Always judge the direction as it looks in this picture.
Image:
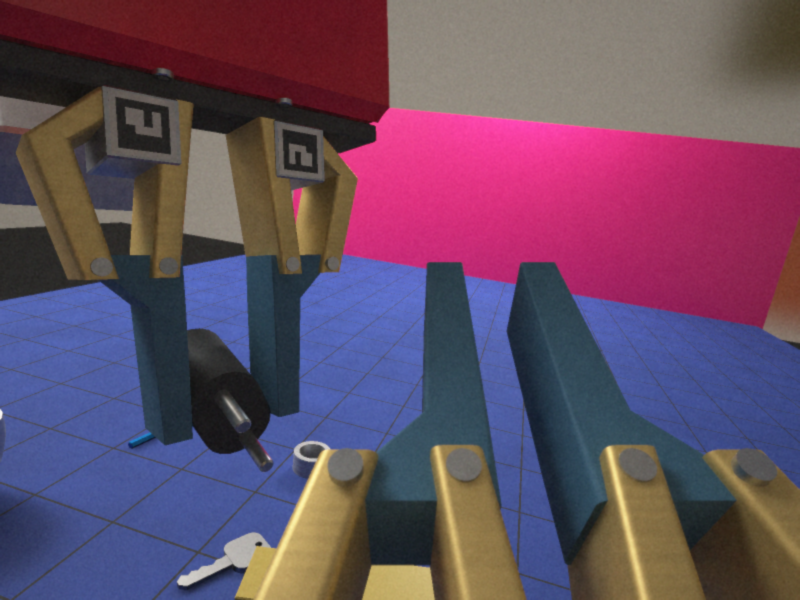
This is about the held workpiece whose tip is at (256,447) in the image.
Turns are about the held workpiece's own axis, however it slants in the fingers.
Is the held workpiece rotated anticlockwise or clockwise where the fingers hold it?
Anticlockwise

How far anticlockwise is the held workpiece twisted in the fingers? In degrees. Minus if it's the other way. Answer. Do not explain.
28
